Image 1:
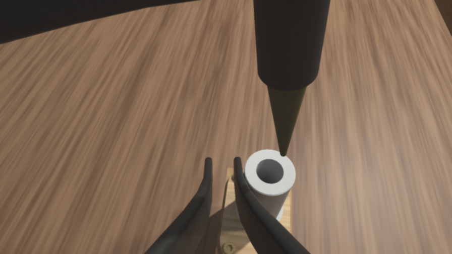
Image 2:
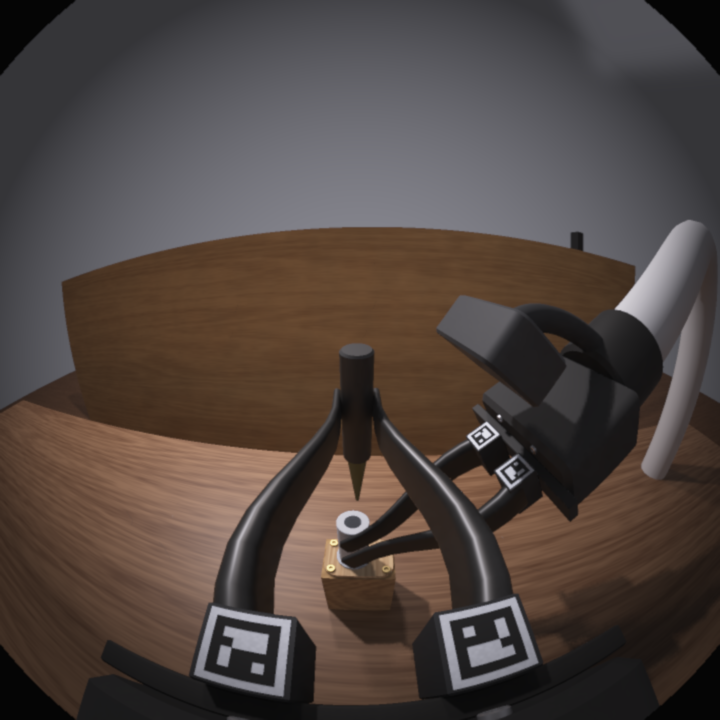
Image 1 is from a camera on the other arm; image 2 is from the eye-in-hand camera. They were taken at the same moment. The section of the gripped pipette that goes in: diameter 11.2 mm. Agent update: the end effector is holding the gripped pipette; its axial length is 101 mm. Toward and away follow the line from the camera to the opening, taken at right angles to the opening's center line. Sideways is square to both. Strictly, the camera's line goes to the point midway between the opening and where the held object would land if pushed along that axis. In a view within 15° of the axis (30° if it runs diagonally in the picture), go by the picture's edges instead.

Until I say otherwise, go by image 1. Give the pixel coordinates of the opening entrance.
[269, 171]
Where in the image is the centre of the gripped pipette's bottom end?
[283, 153]
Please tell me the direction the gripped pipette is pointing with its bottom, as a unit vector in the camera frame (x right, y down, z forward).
[0.13, 0.58, 0.80]
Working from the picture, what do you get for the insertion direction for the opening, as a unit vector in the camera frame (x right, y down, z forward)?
[-0.02, 0.58, 0.81]
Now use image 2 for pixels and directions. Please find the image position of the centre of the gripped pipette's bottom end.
[357, 499]
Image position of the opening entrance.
[352, 521]
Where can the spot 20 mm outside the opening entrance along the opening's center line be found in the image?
[352, 501]
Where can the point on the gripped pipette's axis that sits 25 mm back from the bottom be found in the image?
[357, 474]
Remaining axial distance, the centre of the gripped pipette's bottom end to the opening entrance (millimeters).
20.1 mm
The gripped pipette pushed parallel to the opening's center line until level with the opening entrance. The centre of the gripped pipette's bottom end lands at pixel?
[357, 519]
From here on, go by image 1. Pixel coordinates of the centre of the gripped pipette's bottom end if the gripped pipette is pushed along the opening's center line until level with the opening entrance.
[274, 178]
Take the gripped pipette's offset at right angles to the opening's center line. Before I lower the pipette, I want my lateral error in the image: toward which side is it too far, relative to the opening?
The right.
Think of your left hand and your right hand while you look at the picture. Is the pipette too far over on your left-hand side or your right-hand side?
It's too far over on the right-hand side.
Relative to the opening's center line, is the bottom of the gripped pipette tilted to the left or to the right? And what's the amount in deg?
8 degrees right
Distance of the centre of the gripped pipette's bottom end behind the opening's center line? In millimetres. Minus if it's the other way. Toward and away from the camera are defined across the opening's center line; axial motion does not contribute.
-2.5
